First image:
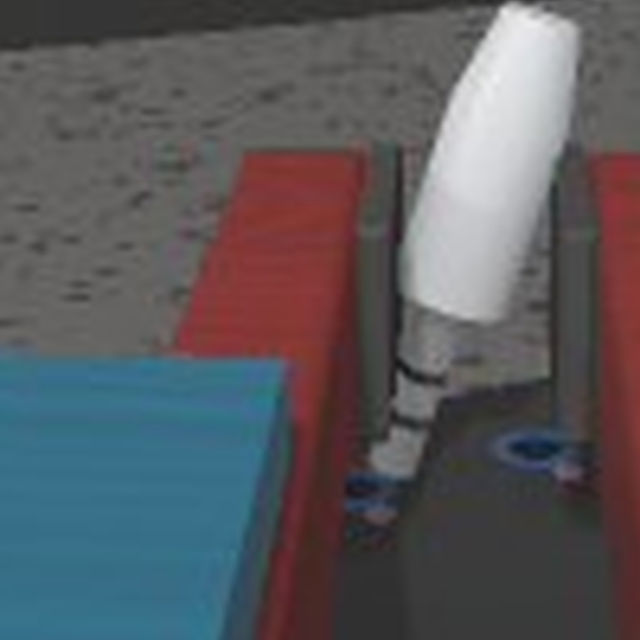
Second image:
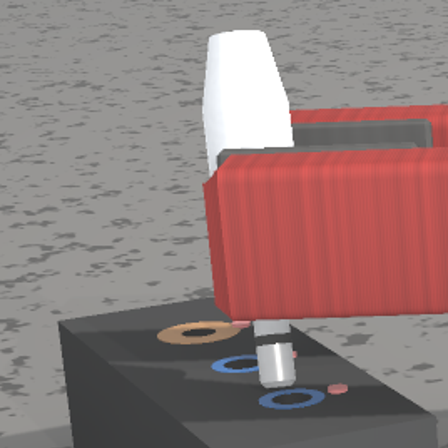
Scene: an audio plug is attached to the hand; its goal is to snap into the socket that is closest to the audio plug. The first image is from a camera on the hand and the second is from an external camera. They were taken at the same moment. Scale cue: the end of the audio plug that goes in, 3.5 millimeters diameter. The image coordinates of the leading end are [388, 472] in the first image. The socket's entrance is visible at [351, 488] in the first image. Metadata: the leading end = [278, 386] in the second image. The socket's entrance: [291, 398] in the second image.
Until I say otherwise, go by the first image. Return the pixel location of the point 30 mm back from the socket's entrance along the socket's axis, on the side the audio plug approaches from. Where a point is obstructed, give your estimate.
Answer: [348, 84]
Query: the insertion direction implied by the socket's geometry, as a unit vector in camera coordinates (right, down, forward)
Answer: [-0.01, 0.99, 0.17]
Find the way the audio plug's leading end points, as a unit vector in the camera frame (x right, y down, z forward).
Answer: [-0.31, 0.95, 0.09]
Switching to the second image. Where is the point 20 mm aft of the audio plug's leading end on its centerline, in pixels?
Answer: [255, 187]
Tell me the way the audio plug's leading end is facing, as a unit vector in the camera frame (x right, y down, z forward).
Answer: [0.11, 0.99, 0.03]
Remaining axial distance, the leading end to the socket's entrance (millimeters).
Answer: 0.5 mm
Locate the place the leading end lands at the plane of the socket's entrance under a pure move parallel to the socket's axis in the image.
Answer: [279, 391]
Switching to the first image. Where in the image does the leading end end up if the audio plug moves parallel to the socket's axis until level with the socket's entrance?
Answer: [388, 479]
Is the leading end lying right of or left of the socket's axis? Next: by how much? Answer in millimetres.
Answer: 2.7 mm right
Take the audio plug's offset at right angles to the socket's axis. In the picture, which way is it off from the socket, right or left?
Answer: right
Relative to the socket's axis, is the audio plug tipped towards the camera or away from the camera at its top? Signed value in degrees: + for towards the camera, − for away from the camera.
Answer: -3.7
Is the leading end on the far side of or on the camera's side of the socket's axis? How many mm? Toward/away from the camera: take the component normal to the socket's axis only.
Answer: 1.5 mm to the far side
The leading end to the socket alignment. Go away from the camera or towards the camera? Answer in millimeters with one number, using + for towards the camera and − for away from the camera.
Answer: 1.5
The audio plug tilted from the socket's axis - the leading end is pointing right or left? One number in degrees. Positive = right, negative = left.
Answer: -17.7
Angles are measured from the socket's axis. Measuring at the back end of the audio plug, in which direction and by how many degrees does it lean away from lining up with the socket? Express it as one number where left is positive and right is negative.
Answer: -17.7°
